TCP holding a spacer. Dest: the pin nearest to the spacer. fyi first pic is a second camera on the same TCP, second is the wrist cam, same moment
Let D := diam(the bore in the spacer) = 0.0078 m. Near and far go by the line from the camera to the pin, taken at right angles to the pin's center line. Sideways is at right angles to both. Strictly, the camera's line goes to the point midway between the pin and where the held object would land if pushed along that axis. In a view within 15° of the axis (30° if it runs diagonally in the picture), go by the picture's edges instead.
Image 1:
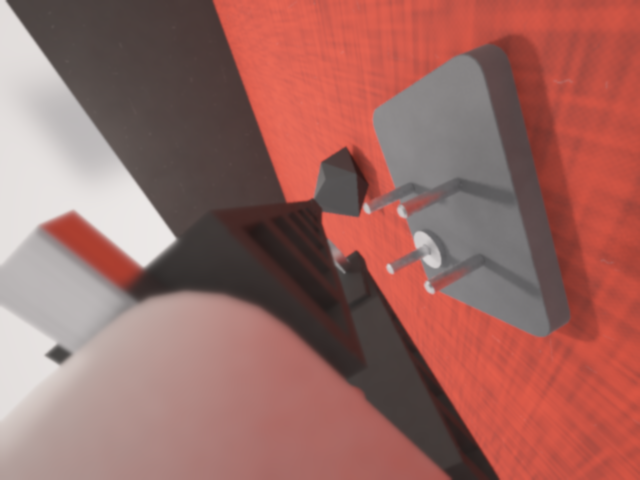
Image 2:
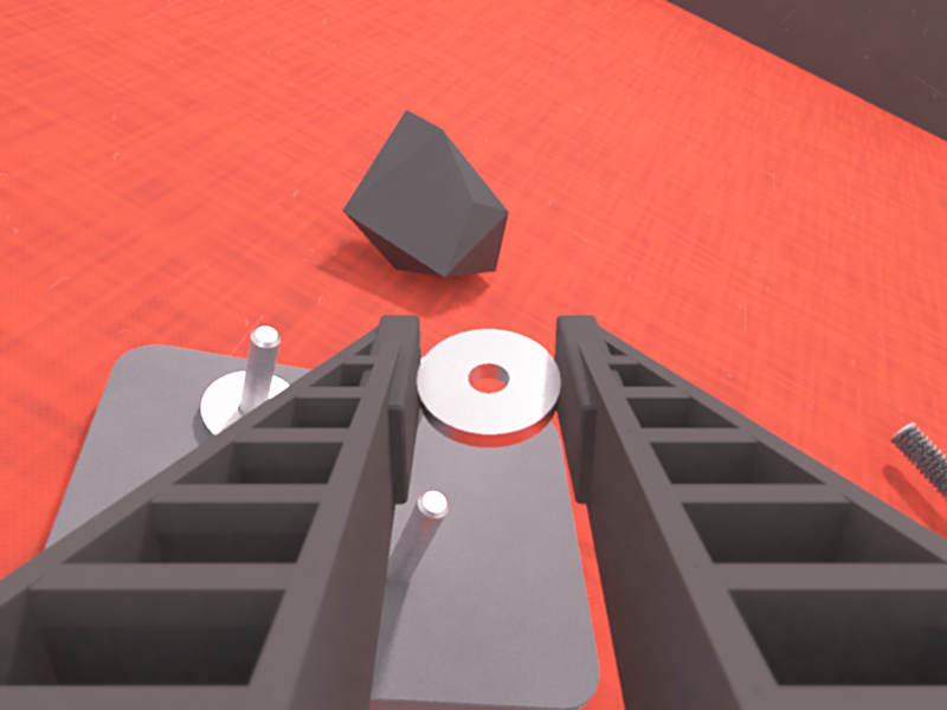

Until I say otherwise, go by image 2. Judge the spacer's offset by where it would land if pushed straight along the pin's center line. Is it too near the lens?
No

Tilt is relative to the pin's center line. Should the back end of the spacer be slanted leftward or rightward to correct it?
It should be slanted rightward.
